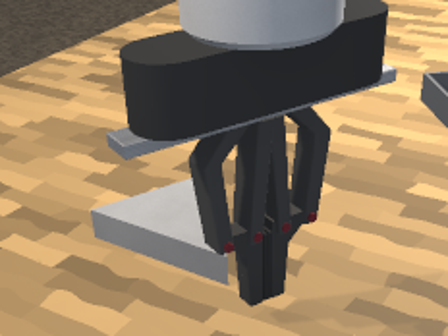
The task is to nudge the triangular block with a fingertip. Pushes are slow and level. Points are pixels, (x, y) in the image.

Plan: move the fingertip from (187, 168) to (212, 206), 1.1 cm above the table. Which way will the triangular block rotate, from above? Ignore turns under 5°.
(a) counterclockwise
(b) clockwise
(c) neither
b

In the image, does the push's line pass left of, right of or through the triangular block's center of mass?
Right of it

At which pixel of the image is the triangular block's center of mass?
(173, 225)

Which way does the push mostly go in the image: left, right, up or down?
down
